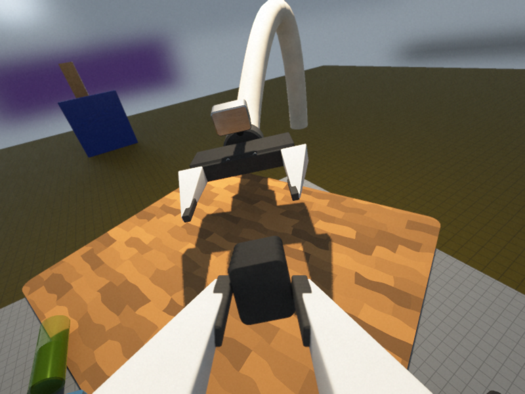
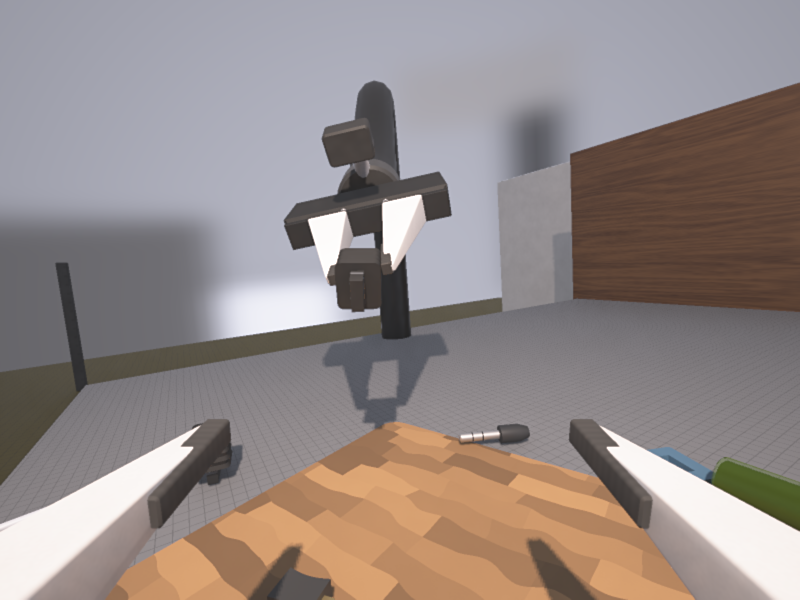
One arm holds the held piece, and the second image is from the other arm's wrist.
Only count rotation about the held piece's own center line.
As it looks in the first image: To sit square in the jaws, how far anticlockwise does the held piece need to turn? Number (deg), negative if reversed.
-12.2

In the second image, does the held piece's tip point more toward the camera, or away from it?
Toward

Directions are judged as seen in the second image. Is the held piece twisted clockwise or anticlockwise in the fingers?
Clockwise
